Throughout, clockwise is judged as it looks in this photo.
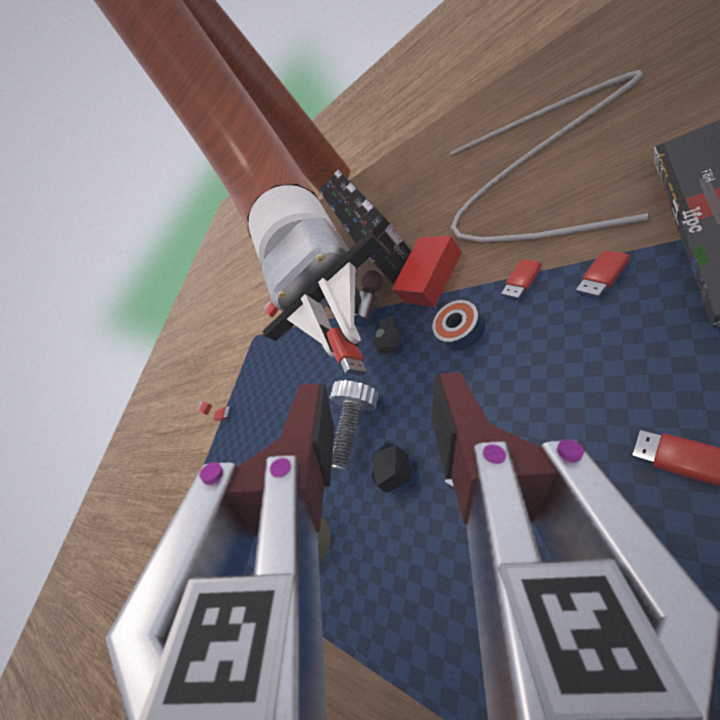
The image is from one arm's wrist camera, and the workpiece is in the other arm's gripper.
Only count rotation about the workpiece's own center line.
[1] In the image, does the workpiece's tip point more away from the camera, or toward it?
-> toward
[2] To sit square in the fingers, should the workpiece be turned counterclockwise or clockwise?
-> clockwise
